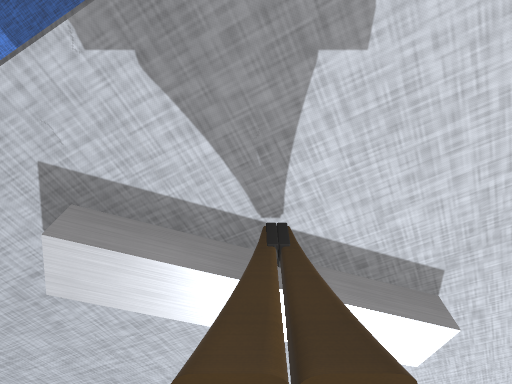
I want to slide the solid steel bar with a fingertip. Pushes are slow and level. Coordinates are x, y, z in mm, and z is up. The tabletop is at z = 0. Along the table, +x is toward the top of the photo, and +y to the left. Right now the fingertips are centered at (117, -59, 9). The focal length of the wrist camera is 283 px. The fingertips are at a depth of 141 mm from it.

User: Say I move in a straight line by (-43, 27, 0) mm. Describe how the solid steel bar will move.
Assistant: It slides, and turns counterclockwise by about 20° (seen from above).

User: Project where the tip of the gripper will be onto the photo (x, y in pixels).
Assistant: (227, 290)

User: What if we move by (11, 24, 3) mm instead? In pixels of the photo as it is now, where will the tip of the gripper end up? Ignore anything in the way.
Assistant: (227, 219)

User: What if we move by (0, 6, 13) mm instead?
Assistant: (265, 251)

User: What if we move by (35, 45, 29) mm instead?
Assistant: (154, 211)

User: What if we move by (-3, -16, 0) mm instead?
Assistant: (306, 237)
